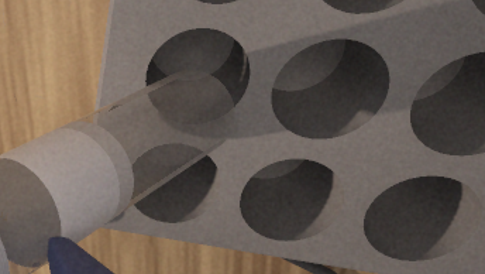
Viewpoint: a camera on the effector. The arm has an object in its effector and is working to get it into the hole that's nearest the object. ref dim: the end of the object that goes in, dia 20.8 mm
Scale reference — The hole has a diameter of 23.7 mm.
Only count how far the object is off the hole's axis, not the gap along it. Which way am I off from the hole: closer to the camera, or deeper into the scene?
Deeper into the scene.

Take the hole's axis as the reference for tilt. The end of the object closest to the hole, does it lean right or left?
It leans right.

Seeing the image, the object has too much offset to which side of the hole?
The left

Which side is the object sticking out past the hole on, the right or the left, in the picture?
left

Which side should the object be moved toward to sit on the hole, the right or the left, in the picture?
right
